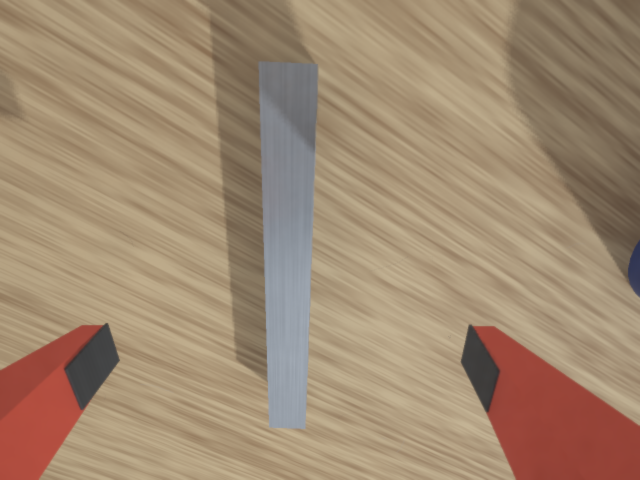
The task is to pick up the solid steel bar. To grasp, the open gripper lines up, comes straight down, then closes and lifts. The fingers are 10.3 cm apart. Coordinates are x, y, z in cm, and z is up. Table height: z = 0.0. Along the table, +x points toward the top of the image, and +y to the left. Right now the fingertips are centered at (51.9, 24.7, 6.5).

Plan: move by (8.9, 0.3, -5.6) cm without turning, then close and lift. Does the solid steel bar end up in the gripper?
No.
